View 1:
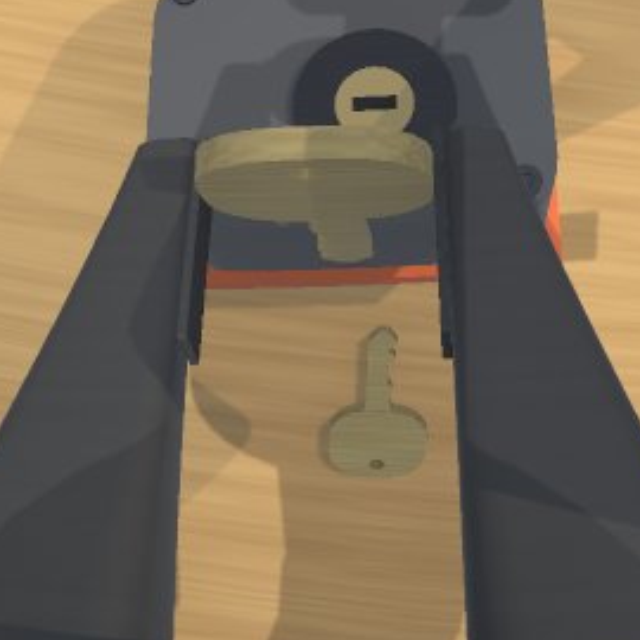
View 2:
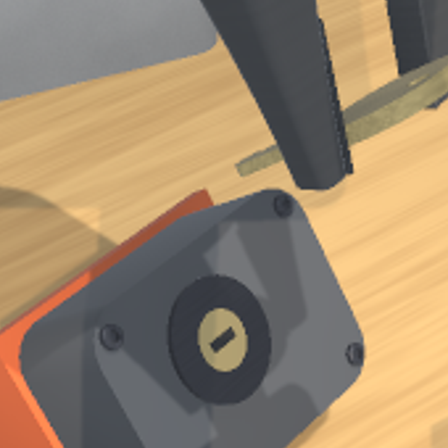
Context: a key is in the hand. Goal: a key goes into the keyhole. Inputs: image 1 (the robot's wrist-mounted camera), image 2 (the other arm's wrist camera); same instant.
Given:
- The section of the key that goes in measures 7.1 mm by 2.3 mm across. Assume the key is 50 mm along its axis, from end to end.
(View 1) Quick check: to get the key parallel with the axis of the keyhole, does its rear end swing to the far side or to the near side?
Far side
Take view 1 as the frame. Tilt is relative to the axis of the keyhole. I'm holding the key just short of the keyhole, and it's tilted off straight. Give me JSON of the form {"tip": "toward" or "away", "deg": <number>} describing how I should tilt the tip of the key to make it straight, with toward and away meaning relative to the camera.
{"tip": "toward", "deg": 3}
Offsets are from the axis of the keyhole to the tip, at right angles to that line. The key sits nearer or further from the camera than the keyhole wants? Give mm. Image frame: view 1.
Nearer, 31 mm.
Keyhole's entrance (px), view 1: (374, 103)
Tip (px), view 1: (347, 253)
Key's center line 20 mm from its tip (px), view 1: (333, 218)
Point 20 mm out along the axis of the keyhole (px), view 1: (364, 52)
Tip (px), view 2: (241, 168)
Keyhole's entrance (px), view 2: (222, 339)
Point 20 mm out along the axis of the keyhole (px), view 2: (288, 327)
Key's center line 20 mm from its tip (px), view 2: (314, 136)
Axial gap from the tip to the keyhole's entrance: 25 mm
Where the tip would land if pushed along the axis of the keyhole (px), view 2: (159, 196)
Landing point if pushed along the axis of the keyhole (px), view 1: (362, 294)
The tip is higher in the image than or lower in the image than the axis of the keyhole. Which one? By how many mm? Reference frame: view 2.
31 mm higher
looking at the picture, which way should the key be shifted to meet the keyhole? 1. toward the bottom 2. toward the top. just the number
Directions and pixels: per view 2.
1
